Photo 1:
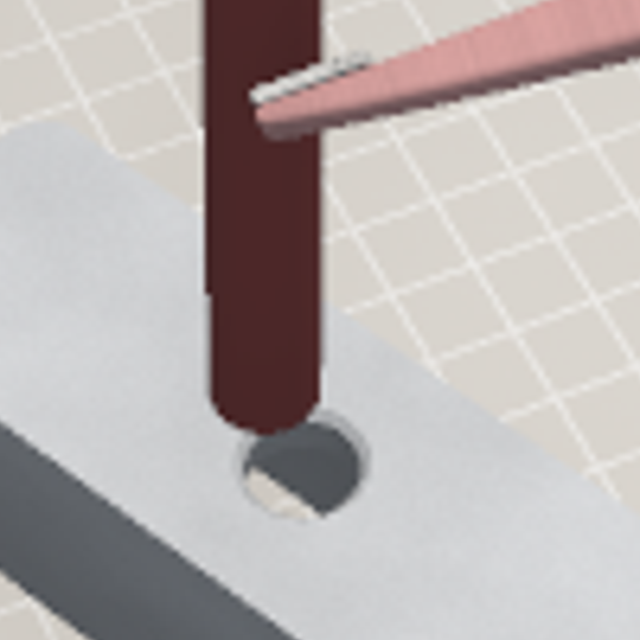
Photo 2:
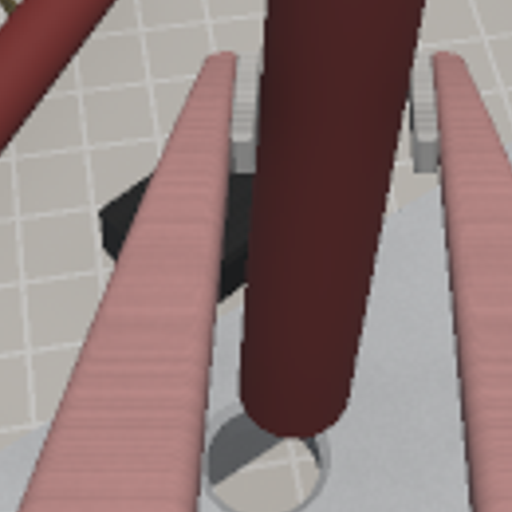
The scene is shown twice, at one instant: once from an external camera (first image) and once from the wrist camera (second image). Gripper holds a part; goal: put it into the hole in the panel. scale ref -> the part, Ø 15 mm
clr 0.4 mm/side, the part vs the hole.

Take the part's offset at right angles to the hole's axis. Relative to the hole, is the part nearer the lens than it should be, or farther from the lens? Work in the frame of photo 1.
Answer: Farther
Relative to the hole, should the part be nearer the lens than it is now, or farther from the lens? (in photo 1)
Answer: Nearer
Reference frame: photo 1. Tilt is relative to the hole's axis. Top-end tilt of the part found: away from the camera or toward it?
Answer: The top end is tilted 2° away from the camera.
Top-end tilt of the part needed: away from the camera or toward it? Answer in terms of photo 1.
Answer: The top end needs tilting 2° toward the camera.
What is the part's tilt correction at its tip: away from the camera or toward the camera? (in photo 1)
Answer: The tip needs 2° away from the camera.
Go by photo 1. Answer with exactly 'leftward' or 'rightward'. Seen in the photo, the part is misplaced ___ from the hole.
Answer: leftward
